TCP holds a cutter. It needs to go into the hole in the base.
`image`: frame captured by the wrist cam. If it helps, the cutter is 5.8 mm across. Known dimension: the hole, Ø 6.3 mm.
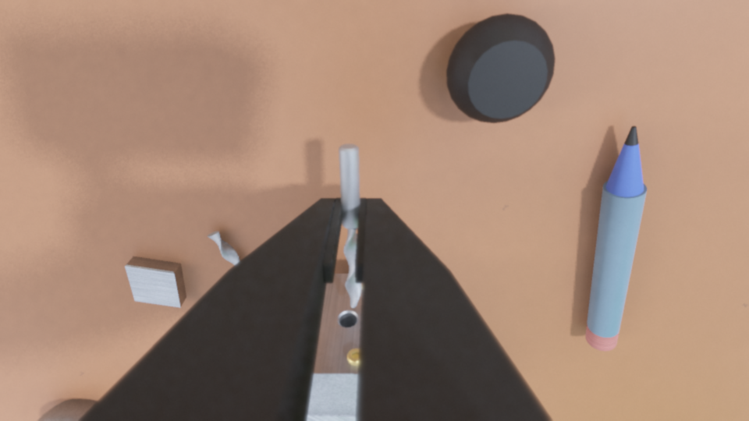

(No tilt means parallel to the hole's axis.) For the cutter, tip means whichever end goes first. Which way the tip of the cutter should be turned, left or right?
It should be turned to the right.

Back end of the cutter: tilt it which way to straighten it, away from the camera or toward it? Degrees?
Toward the camera, 6°

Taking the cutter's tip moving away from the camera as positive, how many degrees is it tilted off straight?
-6°

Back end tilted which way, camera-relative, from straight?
Away from the camera.

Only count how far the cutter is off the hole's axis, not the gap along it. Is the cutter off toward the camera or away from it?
away

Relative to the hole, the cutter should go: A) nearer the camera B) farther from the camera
A

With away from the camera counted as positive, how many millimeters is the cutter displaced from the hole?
4 mm

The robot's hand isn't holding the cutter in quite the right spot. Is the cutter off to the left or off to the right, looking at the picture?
It's off to the right.

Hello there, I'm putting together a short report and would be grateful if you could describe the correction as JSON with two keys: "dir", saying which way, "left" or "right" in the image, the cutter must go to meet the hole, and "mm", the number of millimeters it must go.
{"dir": "left", "mm": 3}

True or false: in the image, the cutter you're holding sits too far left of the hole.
False
